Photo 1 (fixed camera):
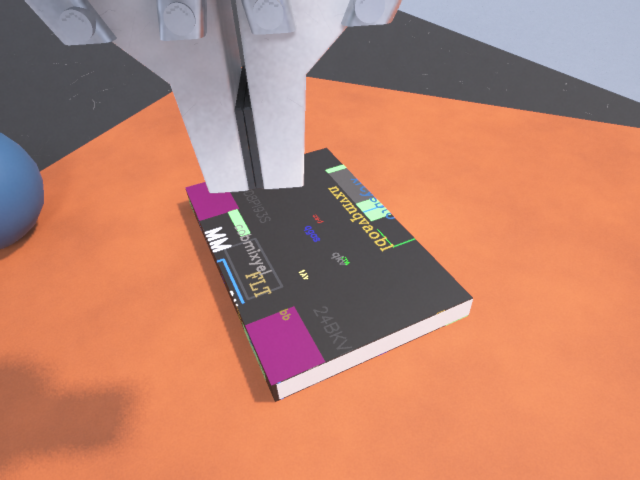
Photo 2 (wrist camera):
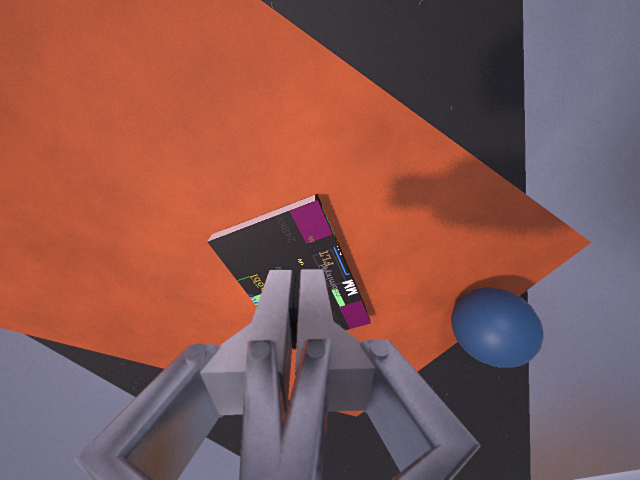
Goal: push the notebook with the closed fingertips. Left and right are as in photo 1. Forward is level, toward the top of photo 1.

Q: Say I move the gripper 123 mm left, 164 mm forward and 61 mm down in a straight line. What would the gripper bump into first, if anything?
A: Nothing
